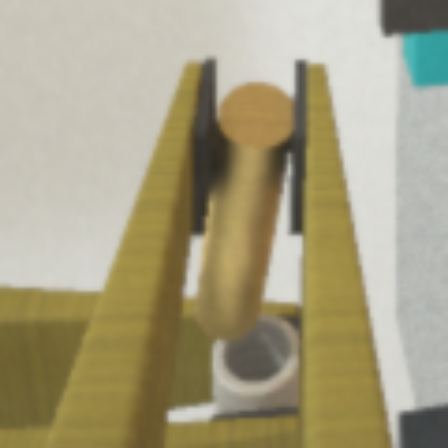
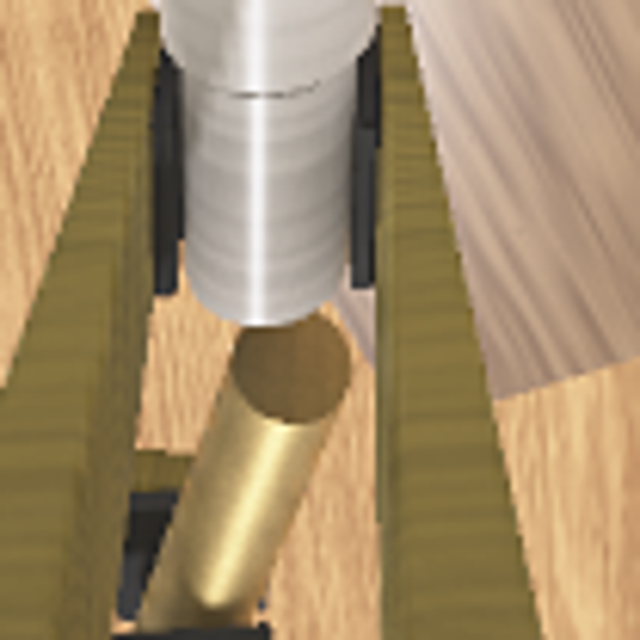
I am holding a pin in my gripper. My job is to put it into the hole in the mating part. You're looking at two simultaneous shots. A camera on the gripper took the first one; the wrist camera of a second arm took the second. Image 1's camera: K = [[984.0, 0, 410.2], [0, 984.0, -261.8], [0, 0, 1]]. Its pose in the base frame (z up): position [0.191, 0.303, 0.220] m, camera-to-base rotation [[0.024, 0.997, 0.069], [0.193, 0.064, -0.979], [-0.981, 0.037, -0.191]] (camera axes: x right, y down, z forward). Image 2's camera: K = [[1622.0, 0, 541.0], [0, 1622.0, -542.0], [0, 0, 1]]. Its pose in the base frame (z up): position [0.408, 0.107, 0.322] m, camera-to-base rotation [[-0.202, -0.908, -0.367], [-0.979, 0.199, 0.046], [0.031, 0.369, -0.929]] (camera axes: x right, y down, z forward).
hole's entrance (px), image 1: [257, 350]
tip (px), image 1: [228, 307]
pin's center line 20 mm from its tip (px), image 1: [239, 233]
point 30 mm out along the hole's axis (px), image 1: [255, 203]
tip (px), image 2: [292, 362]
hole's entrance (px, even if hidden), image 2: [268, 258]
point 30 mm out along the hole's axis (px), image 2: [266, 495]
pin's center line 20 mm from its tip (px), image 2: [241, 495]
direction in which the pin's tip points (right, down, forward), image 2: [0.30, -0.85, -0.44]
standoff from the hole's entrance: 7.1 mm
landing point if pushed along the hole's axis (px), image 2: [293, 302]
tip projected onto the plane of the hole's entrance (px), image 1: [229, 340]

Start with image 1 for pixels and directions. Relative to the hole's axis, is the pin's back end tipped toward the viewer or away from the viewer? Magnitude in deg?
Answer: toward, 13°

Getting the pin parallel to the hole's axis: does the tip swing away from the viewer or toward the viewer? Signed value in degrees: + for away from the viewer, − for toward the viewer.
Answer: -13

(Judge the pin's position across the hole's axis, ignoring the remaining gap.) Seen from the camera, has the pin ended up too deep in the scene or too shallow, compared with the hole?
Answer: Too deep

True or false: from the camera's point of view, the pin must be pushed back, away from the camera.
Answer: False

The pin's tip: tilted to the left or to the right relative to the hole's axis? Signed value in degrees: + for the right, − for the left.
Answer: -6

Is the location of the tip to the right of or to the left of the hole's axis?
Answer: left
